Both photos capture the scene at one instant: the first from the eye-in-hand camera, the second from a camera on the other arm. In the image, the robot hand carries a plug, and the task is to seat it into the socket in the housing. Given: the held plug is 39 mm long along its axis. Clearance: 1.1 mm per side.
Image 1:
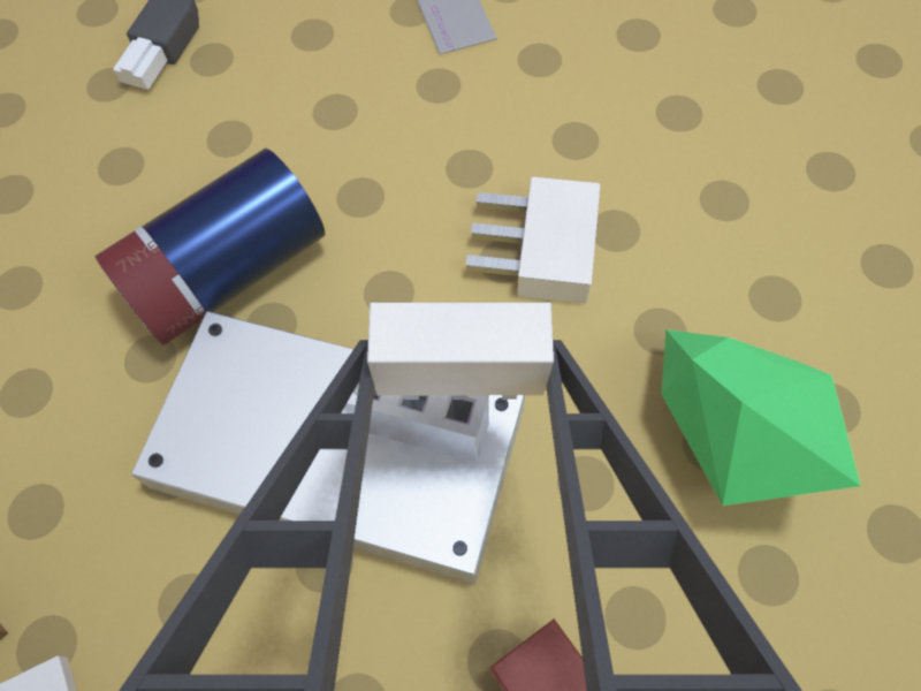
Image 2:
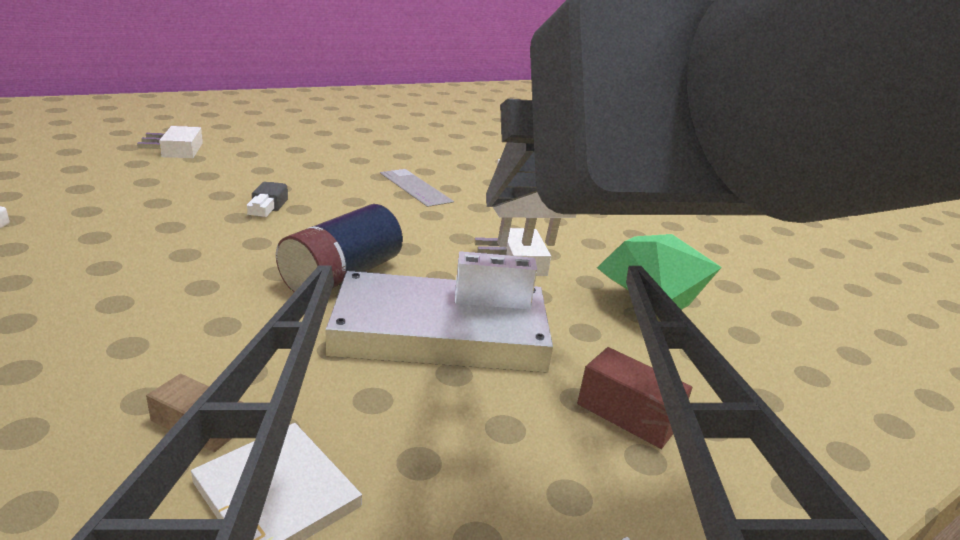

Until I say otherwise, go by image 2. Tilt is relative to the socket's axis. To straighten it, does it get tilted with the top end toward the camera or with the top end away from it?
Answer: Top away
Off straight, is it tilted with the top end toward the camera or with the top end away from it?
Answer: Top toward
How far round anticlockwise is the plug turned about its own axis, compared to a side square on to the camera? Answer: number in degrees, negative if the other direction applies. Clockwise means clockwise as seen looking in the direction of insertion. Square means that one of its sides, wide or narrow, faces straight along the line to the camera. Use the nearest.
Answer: 26
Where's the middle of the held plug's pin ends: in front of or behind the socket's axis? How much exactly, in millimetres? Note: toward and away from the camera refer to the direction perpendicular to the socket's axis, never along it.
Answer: 2.4 mm behind
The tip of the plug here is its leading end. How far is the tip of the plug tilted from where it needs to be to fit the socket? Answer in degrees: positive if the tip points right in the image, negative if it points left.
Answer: -3°
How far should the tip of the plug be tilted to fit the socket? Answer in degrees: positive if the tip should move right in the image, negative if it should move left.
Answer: +3°
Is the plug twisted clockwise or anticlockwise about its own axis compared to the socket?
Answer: Anticlockwise
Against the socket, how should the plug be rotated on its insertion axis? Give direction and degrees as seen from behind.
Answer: Clockwise 16°
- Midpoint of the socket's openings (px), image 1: [414, 396]
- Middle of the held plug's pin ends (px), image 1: [460, 392]
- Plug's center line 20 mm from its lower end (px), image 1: [460, 364]
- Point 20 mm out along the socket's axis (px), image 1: [407, 366]
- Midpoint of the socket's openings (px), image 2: [497, 260]
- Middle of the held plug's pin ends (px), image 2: [526, 244]
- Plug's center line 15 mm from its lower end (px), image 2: [532, 215]
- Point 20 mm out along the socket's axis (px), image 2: [502, 221]
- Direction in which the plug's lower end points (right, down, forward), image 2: [-0.15, 0.85, 0.50]
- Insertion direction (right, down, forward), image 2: [-0.10, 0.88, 0.47]
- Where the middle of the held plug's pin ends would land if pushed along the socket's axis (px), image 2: [523, 261]
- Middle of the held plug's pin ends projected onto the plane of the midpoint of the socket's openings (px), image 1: [461, 405]
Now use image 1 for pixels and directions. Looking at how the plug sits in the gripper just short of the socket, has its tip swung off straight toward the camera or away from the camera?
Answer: Its tip has swung 4° away from the camera.
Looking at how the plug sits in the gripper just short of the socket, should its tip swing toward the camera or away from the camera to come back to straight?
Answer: Its tip should swing 4° toward the camera.
